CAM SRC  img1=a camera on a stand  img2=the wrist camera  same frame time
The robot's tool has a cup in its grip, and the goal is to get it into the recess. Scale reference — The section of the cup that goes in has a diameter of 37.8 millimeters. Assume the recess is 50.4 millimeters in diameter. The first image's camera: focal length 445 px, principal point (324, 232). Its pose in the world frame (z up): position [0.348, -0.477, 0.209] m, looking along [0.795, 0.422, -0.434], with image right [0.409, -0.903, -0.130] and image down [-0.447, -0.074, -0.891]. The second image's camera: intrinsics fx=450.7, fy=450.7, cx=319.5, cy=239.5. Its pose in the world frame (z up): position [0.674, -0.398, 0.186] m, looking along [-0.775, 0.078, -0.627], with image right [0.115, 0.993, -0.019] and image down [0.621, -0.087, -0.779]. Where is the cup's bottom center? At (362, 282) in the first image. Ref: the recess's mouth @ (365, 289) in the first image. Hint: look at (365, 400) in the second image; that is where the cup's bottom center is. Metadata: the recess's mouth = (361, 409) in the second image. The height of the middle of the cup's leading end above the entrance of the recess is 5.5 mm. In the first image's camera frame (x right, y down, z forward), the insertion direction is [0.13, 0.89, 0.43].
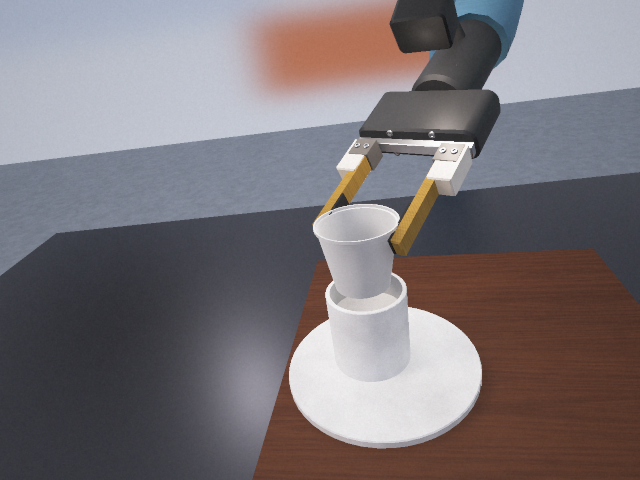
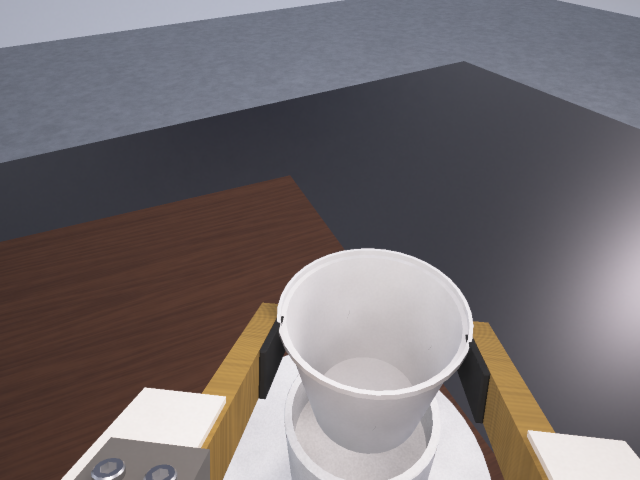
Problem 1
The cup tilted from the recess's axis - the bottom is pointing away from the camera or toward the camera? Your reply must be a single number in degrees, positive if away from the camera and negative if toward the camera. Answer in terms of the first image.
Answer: 0.3
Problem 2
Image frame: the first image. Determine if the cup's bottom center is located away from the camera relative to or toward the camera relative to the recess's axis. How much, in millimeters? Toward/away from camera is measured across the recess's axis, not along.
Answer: Away, 0.4 mm
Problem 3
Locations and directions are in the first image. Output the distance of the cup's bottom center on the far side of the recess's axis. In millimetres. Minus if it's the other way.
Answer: 0.4
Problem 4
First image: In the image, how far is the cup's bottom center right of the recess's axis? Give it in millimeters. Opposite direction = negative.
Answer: -1.3
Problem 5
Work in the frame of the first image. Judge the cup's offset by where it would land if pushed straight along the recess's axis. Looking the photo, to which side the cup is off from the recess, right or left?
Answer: Left
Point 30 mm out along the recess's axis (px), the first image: (361, 251)
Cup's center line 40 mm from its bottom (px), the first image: (356, 230)
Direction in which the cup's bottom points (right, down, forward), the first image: [0.14, 0.89, 0.44]
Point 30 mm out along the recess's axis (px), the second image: (365, 358)
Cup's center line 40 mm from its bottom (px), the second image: (372, 325)
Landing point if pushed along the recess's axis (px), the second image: (365, 409)
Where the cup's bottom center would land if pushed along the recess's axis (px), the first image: (363, 289)
